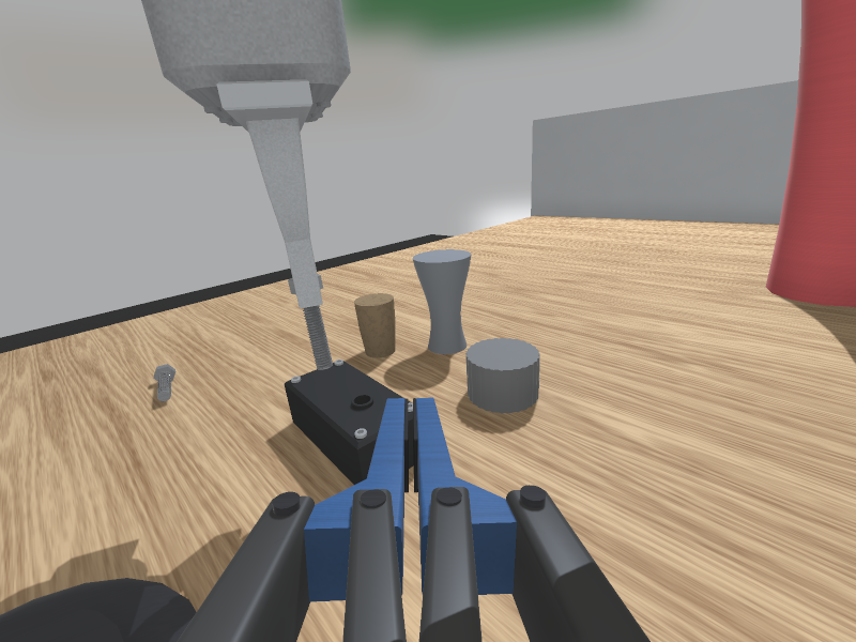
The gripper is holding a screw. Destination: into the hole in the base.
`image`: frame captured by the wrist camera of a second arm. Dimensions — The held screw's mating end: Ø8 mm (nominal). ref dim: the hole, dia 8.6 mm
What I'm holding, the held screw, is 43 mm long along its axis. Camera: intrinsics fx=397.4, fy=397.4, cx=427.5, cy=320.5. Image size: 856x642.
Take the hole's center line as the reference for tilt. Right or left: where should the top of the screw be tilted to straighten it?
right
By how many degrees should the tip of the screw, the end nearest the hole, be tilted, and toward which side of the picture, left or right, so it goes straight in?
2.3° to the left
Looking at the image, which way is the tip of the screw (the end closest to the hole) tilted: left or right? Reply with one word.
right
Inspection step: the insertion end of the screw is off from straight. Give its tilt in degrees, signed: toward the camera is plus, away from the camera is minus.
7.1°
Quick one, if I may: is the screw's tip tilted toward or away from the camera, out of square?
Toward
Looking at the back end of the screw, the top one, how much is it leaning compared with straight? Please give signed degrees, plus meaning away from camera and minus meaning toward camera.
+7.1°
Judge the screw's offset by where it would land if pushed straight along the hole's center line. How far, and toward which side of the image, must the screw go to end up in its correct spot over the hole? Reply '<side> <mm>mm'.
right 15mm
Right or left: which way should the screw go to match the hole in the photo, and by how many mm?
Right, 15 mm
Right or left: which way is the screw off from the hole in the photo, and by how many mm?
Left, 15 mm
